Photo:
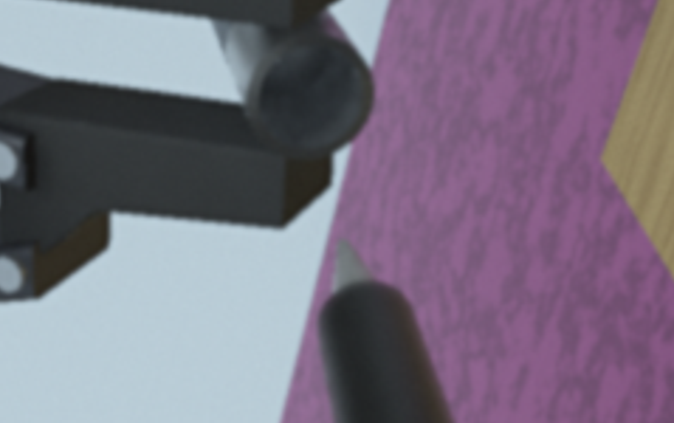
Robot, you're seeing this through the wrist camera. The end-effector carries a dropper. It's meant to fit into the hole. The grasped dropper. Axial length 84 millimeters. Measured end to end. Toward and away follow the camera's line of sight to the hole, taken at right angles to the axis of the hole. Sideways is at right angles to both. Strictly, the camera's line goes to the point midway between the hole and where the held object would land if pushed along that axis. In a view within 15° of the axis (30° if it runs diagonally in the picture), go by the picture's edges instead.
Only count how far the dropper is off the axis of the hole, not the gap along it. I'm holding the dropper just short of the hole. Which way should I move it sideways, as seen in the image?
Right.

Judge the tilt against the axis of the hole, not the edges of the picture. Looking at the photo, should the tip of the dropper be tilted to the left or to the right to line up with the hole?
To the left.

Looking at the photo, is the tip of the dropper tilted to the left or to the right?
To the right.

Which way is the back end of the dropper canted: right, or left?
It's canted left.

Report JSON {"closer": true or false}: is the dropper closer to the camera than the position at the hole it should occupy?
{"closer": false}

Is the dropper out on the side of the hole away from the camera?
Yes

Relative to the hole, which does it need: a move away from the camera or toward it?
toward

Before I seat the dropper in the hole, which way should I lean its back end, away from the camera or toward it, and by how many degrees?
Away from the camera, by 6 degrees.
